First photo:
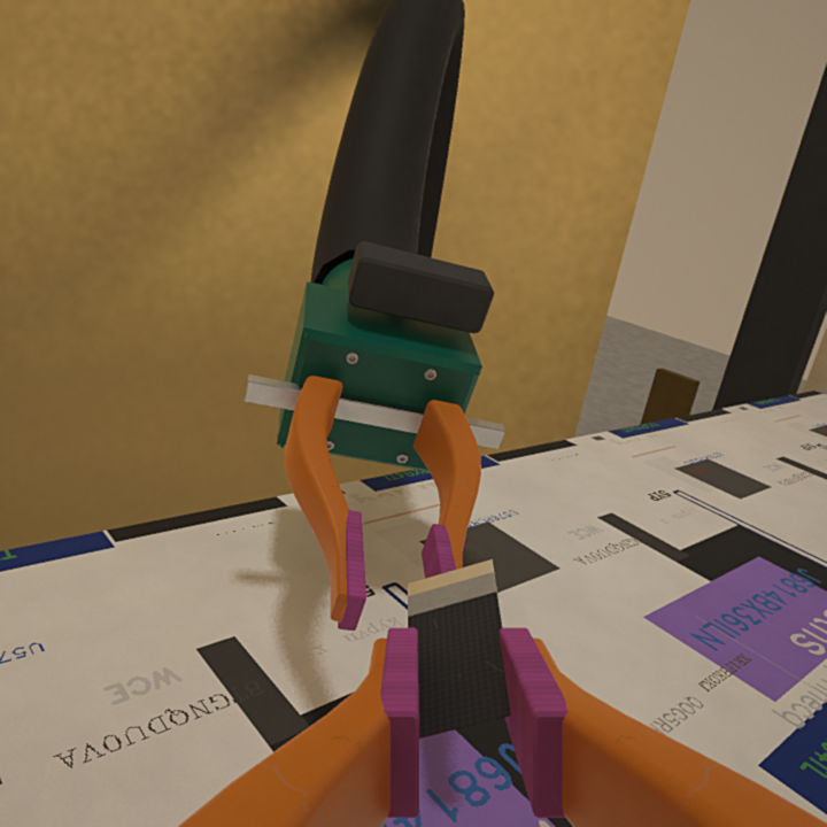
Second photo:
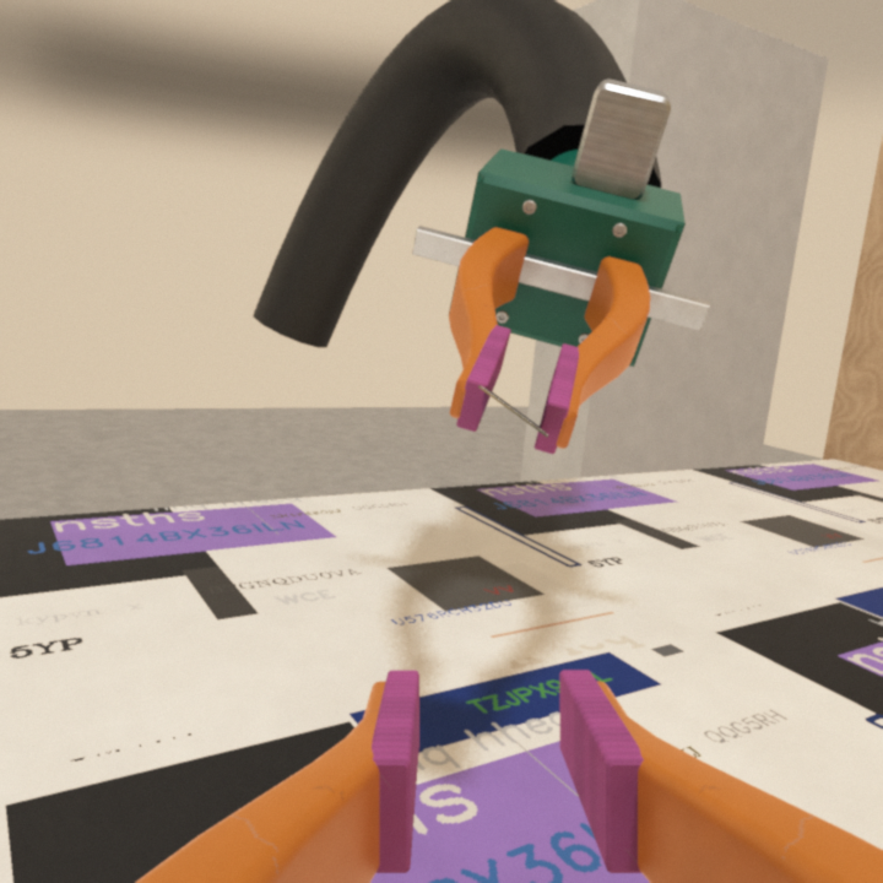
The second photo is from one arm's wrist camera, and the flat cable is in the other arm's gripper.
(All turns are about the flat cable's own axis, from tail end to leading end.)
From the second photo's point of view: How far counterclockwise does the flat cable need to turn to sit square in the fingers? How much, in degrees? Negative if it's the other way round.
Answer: 20
